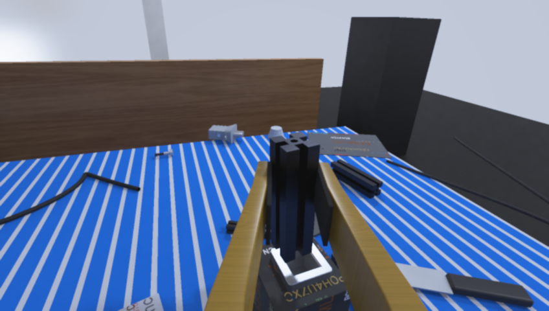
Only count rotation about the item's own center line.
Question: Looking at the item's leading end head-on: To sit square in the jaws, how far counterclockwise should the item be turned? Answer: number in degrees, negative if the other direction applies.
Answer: +26

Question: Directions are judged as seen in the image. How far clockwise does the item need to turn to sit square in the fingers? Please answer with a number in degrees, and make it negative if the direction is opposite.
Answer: +26

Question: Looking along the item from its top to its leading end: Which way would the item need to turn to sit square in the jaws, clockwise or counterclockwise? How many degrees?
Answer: Clockwise, 26°
